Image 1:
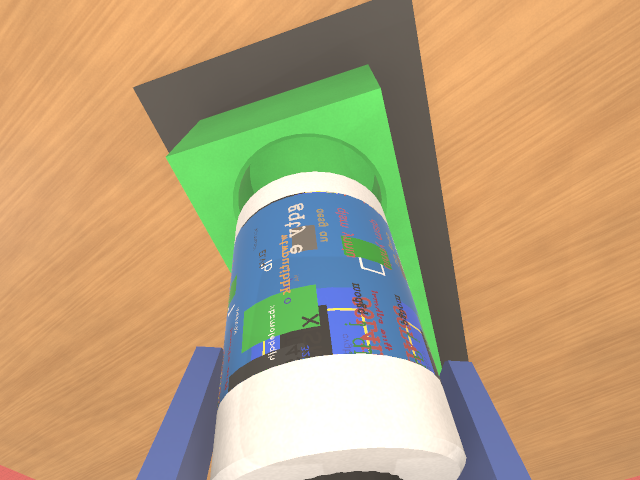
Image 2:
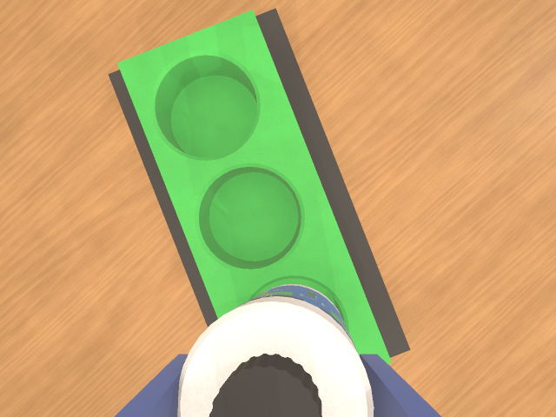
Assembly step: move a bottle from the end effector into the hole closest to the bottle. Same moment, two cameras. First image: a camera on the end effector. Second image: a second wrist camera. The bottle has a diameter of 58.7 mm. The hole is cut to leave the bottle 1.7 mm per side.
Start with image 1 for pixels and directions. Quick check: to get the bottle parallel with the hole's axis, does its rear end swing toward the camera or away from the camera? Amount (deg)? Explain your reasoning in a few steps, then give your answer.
If it were straight, the bottle would be seen about 32° from end-on
It's seen about 42° from end-on
Its rear end leans 42 - 32 = 10° away from the camera, so its leading end points toward the camera
Answer: Toward, 10°

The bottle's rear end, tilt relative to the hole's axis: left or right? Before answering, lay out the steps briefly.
Leading end at x=311, y=231
50 mm back along its center line: x=323, y=340
If it were straight, that would be at x=305, y=323
The difference has a component of 19.5 px right
At about 3.36 px/mm, that's 19.5 / 3.36 = 5.8 mm
Its rear end leans asin(5.8 / 50) = 7° that way, so its leading end points left
Answer: Right

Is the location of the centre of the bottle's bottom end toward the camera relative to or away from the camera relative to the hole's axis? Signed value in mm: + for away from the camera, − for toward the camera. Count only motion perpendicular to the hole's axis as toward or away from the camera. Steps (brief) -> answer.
Image 1: leading end at x=311, y=231, hole at x=309, y=209
Image 2: leading end at x=293, y=338, hole at x=294, y=330
Let g be the gap along the axis, d the offset away from image 1's camera, and s the offset to the right in image 1
s ≈ 1.3 mm
In image 1 it looks 8.8 mm out along the axis: 0.49 g + 0.87 d - 0.01 s = 8.8
In image 2 it looks 3.7 mm out along the axis: 0.35 g - 0.93 d - 0.13 s = 3.7
Solving: g = 15.2 mm, d = 1.6 mm
Answer: 1.6
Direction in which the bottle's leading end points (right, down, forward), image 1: [-0.09, -0.68, 0.73]
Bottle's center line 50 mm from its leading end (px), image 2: x=284, y=365
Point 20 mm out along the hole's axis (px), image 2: x=295, y=344
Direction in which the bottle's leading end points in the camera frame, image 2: [0.12, 0.16, 0.98]
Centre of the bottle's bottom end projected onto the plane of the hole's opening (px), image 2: x=291, y=328
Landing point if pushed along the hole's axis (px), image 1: x=312, y=212

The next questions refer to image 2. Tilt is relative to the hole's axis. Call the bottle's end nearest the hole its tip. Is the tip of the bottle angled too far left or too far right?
Too far right

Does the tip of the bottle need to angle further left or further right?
Further left
